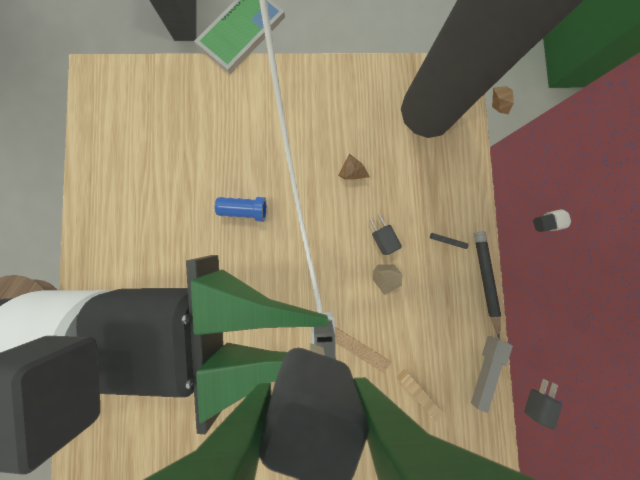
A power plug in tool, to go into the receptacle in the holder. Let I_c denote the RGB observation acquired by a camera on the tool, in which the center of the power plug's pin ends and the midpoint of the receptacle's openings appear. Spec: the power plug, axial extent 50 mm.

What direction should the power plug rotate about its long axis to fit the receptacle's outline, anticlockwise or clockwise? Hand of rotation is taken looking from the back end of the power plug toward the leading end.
Anticlockwise
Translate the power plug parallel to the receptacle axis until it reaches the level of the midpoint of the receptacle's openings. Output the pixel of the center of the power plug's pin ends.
(311, 350)
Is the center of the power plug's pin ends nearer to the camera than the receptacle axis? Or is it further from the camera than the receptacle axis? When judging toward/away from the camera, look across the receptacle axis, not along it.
Nearer
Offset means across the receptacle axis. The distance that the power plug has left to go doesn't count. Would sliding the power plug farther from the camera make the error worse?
No
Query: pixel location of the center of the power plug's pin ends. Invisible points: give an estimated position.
(311, 359)
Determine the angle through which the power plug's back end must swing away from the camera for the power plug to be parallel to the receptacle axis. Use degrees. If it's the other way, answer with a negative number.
3
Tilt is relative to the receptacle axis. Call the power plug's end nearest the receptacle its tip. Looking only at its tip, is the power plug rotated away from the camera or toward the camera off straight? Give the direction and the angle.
Away from the camera, 3°
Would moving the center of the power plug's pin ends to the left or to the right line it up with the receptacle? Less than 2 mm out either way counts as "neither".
Right
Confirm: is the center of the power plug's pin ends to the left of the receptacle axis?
Yes
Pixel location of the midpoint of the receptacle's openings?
(325, 352)
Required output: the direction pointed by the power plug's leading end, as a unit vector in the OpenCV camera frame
[-0.05, 0.01, 1.00]
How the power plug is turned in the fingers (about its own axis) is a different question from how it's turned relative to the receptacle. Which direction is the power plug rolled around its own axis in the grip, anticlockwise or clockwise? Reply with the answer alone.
Clockwise
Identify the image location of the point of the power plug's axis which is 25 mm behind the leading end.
(312, 391)
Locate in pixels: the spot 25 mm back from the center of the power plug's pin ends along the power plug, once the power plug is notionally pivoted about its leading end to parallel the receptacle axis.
(311, 395)
